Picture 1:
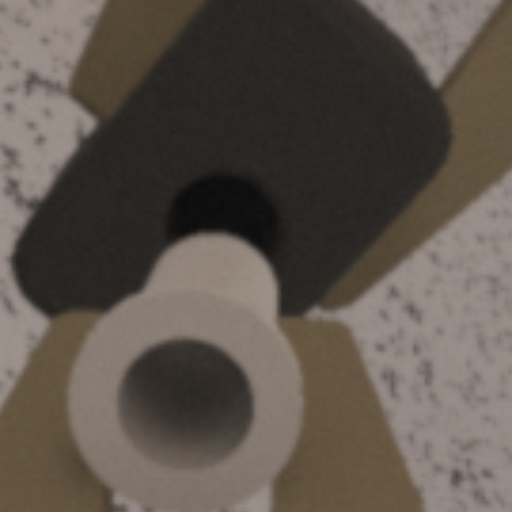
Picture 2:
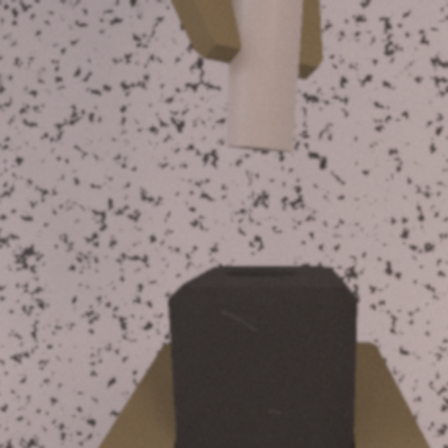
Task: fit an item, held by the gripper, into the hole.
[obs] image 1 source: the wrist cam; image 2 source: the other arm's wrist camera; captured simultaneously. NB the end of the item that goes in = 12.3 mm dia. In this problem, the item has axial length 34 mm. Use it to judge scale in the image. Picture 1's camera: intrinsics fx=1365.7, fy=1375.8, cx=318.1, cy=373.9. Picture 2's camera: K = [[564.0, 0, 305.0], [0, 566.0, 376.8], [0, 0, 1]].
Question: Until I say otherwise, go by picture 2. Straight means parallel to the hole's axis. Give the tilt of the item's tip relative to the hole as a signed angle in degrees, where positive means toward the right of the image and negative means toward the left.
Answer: -4°
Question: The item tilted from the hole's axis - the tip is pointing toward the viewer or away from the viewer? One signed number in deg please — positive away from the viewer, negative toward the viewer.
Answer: 4
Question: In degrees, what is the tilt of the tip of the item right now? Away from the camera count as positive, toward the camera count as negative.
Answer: +4°
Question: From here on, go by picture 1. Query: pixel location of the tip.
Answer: (212, 298)
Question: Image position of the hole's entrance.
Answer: (221, 234)
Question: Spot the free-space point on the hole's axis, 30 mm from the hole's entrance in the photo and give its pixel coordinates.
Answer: (208, 325)
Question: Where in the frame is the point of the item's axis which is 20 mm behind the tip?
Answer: (198, 354)
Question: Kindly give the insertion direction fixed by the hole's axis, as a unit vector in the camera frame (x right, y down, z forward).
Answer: [-0.03, -0.37, 0.93]
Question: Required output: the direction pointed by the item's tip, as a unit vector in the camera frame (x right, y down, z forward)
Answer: [-0.02, -0.28, 0.96]
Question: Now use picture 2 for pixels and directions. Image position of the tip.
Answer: (259, 149)
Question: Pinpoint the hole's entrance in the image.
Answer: (261, 273)
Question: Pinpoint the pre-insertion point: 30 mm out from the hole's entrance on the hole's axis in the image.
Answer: (259, 103)
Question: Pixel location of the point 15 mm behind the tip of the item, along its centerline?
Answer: (263, 56)
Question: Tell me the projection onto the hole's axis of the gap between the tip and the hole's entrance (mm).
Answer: 22.4 mm
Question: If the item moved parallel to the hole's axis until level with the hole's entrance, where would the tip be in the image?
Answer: (261, 273)
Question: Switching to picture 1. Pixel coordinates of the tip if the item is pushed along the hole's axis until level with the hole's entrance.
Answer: (221, 234)
